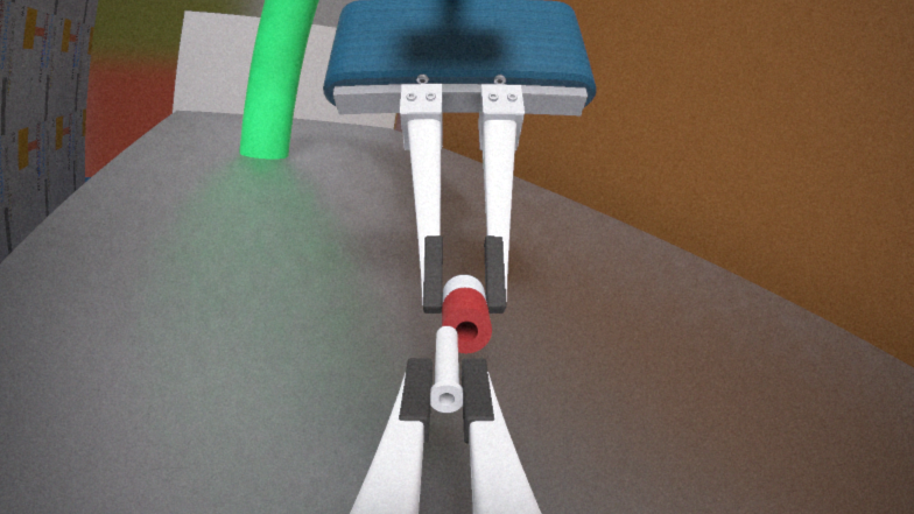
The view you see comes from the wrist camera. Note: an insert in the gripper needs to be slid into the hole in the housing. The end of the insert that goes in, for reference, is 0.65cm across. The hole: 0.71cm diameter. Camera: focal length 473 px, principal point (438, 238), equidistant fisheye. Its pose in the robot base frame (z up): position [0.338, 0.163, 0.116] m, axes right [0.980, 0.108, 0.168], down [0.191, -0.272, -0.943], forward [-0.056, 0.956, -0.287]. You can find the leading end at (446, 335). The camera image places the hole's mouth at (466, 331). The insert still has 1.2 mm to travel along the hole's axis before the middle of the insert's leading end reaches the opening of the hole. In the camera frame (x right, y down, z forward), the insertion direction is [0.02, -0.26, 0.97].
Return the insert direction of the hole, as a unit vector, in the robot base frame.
[-0.08, 1.00, -0.03]
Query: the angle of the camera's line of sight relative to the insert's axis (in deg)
29°
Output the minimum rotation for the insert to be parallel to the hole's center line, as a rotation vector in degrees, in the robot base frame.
[-3, 0, -1]
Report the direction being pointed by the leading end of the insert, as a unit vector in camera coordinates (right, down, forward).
[0.02, -0.30, 0.95]
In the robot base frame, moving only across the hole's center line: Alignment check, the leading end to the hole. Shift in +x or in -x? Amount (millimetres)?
+x, 5.9 mm
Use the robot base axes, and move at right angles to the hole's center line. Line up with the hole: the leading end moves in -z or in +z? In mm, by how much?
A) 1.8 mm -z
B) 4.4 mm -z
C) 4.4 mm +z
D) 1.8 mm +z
D
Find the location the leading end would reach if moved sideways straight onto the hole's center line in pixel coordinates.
(466, 333)
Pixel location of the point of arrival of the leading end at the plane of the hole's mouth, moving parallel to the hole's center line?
(446, 333)
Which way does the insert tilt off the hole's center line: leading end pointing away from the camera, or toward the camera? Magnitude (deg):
toward, 3°
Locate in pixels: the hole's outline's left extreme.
(455, 331)
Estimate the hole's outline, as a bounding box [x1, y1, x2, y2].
[455, 321, 478, 341]
